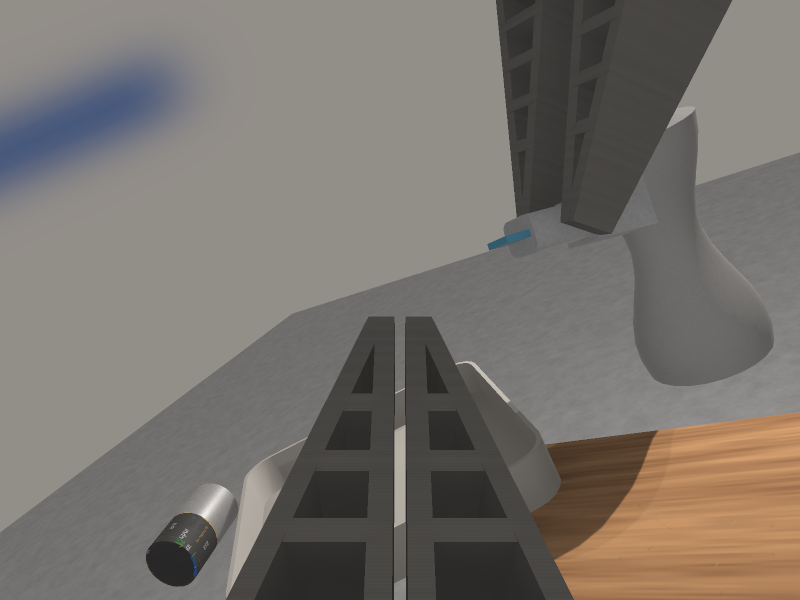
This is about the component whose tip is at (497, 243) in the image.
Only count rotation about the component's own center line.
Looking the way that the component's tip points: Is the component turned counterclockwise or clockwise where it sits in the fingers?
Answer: clockwise
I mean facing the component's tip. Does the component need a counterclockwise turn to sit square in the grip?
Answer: no
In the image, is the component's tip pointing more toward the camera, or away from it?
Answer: toward
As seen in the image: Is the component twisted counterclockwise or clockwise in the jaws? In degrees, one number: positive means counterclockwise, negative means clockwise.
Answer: +9.5
